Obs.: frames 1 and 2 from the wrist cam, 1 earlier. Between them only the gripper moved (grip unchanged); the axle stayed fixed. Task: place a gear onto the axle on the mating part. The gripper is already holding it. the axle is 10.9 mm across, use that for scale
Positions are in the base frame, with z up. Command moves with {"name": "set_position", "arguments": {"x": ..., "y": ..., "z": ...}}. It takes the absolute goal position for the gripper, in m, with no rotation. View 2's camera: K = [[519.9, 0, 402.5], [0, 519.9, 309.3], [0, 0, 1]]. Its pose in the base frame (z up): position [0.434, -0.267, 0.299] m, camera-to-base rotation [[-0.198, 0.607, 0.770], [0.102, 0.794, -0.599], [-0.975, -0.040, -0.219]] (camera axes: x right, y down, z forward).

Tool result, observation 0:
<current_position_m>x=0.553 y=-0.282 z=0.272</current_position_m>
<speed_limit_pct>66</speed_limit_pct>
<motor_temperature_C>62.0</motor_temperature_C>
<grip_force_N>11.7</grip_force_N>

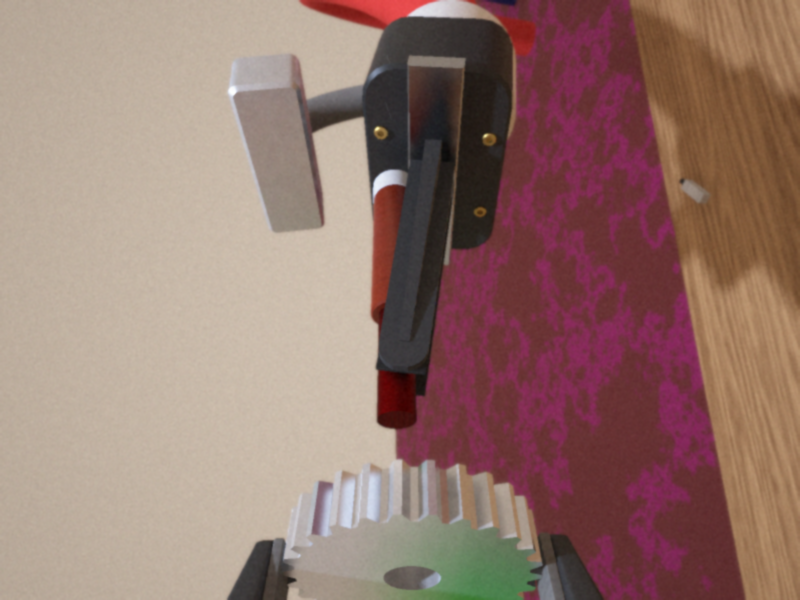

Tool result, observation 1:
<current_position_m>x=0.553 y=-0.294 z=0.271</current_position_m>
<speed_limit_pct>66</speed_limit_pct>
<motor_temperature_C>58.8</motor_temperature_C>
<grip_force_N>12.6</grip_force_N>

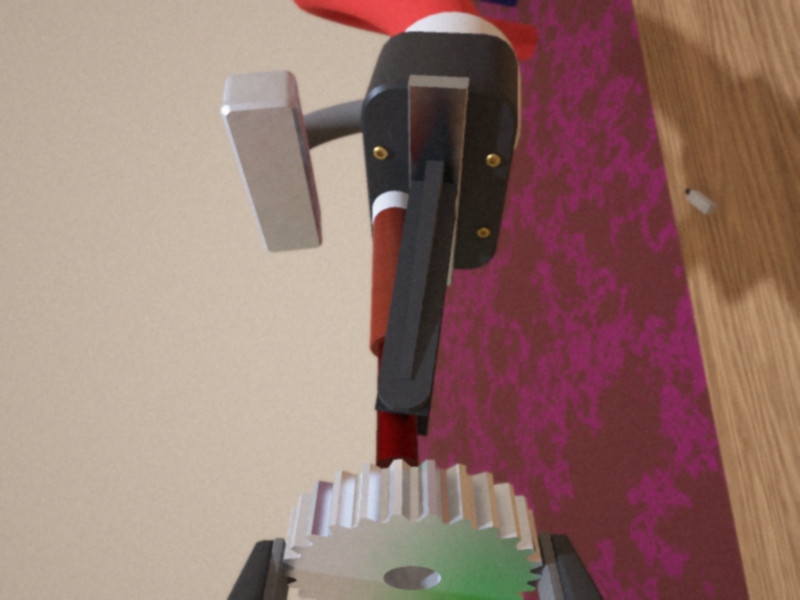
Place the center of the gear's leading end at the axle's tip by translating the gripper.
{"name": "set_position", "arguments": {"x": 0.559, "y": -0.311, "z": 0.271}}
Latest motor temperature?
58.8 C
